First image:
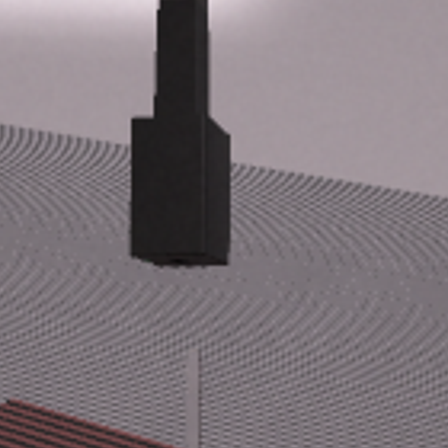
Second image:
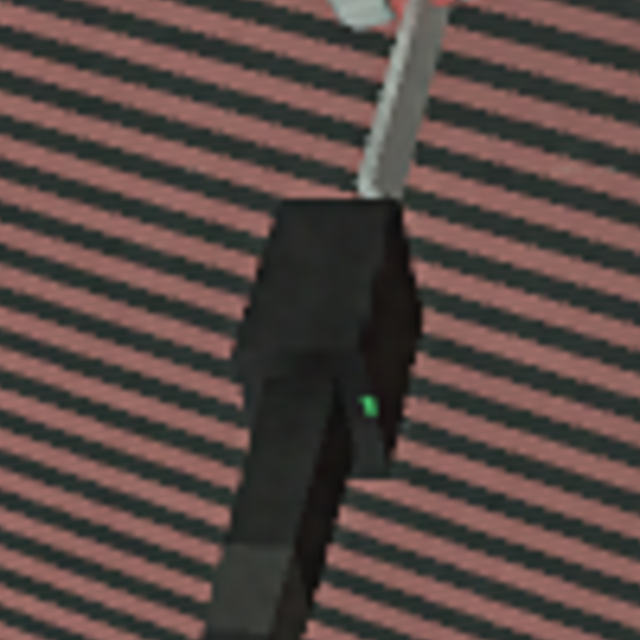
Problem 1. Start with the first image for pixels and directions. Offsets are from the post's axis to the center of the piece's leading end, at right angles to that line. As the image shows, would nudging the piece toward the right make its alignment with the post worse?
No
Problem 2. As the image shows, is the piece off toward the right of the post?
No
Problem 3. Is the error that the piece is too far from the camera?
No
